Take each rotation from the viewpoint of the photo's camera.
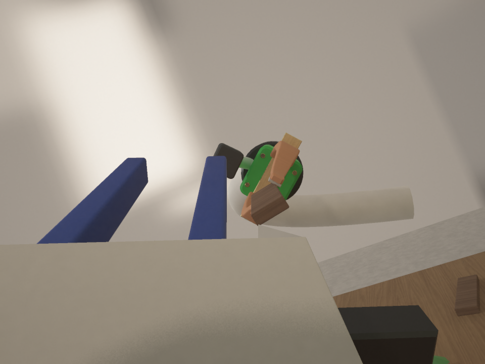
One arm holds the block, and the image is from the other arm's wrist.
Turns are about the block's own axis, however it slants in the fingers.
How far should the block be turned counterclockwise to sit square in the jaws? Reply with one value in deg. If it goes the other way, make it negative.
+30
